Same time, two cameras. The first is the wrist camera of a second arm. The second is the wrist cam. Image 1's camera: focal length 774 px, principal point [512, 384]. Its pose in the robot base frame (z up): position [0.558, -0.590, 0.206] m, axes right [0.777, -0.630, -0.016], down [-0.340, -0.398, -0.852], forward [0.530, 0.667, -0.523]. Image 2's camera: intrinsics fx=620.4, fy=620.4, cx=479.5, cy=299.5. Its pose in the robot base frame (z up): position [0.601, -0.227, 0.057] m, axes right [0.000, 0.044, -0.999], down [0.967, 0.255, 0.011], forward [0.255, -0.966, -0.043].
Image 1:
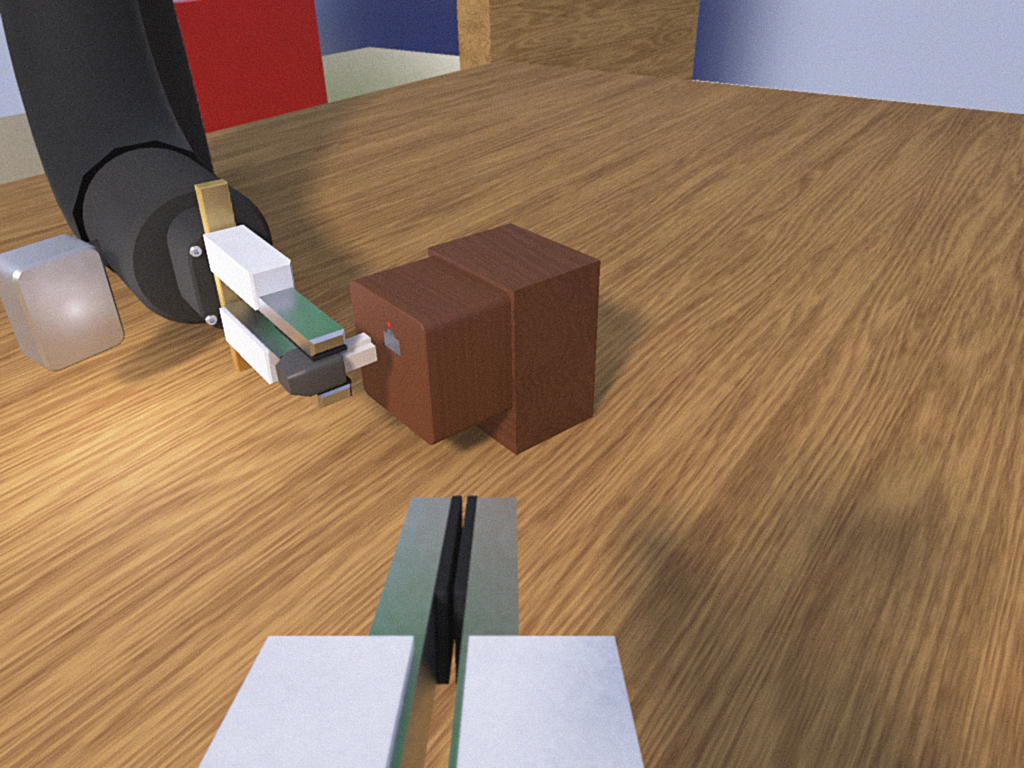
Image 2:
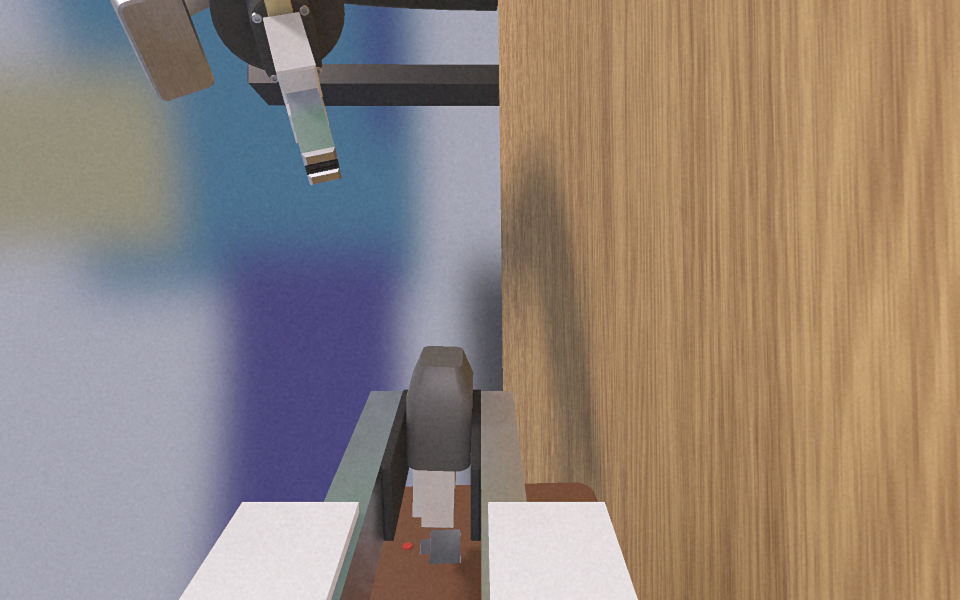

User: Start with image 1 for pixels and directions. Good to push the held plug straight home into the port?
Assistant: No. Turn the held plug 3° counterclockwise, as seen from its back end. Shift the held plug 1.6 mm down in the image. Then slide it straight in.
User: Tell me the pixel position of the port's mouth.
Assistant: [391, 343]
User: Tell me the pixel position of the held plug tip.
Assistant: [369, 346]
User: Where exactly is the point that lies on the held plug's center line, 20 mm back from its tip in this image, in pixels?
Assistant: [322, 364]
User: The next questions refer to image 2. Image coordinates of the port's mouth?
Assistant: [445, 545]
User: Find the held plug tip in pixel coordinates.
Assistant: [439, 511]
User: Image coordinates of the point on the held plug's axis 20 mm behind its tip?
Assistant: [440, 428]
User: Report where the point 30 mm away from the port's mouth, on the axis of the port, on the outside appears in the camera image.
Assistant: [443, 422]
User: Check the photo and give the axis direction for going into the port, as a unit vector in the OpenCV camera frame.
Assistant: [0.00, 0.97, 0.26]
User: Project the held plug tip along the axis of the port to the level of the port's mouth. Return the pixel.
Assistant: [439, 549]
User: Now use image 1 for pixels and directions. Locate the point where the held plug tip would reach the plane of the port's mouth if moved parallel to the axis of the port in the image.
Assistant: [390, 339]
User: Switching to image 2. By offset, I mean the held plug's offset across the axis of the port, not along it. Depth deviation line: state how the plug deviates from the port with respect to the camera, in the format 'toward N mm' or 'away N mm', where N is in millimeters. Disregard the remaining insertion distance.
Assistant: toward 1.1 mm
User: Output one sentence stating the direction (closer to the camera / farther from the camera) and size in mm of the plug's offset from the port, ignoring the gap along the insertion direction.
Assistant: The plug is 1.1 mm closer to the camera.
